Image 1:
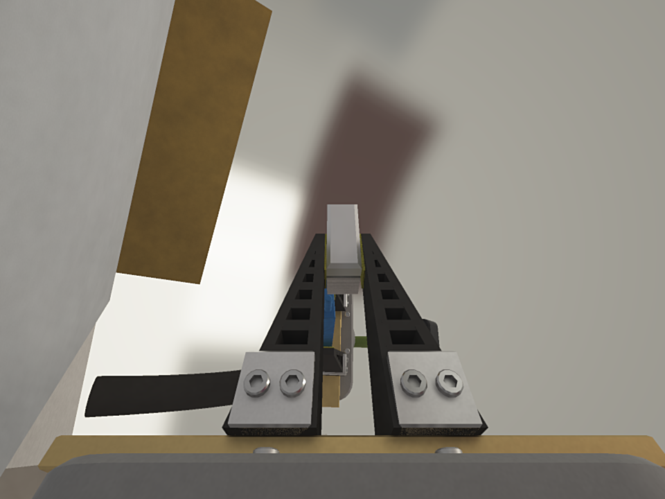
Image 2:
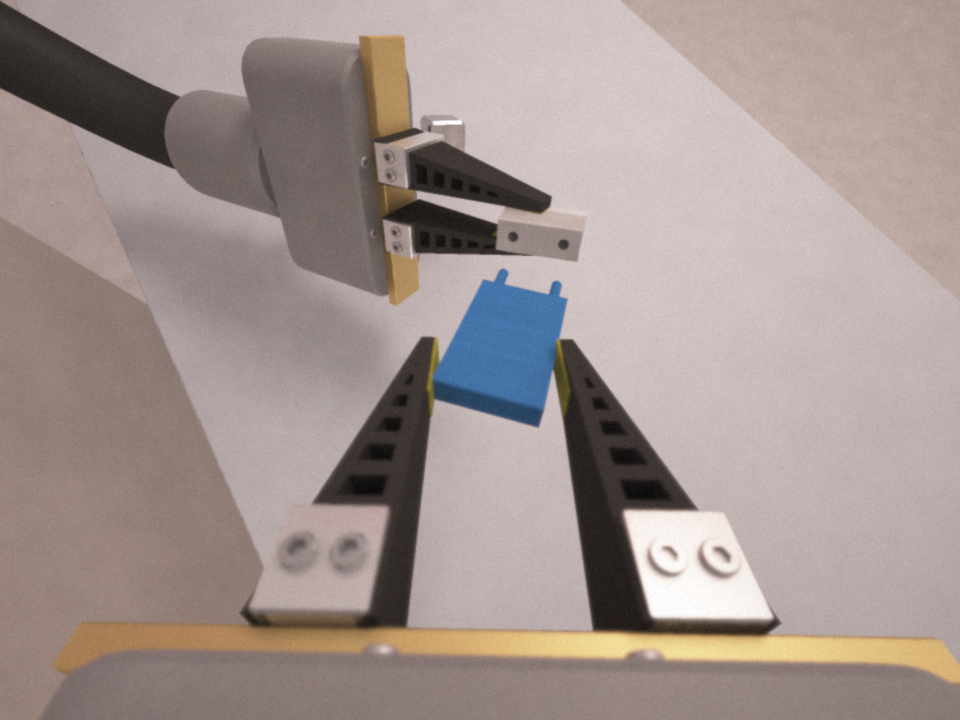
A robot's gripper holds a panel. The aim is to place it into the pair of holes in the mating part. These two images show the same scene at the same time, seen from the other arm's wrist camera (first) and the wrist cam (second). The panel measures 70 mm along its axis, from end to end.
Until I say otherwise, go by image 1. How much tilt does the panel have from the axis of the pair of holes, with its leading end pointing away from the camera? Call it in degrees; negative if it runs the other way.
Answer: 0.4
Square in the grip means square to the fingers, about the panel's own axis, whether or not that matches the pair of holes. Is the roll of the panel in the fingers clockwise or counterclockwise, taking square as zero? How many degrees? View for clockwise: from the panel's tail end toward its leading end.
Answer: 4.7° clockwise
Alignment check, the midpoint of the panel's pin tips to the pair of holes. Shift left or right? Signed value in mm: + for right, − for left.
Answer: 7.4
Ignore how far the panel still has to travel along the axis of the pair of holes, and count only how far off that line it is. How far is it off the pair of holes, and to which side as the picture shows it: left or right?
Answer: 7.4 mm to the left
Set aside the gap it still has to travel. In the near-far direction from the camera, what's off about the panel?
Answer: It's too far from the camera.
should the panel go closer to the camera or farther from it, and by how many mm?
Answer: closer to the camera, 0.8 mm
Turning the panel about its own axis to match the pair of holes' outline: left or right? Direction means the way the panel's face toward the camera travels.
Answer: left
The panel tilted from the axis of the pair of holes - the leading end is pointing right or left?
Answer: right
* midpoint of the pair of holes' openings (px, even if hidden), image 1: (341, 262)
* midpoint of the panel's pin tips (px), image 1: (327, 280)
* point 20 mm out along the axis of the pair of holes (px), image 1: (340, 282)
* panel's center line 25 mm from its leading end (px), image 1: (326, 300)
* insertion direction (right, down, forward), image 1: [0.00, -0.59, -0.81]
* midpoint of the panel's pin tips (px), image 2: (530, 278)
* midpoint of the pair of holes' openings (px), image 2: (538, 240)
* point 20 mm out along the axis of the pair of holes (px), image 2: (530, 261)
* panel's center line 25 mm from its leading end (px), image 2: (517, 313)
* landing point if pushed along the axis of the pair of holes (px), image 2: (537, 257)
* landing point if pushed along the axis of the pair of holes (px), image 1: (327, 260)
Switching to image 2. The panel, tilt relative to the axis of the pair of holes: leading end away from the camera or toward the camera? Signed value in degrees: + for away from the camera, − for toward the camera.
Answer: -2.3
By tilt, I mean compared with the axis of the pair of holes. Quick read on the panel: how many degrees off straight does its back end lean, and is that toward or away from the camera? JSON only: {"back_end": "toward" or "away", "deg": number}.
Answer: {"back_end": "away", "deg": 2.3}
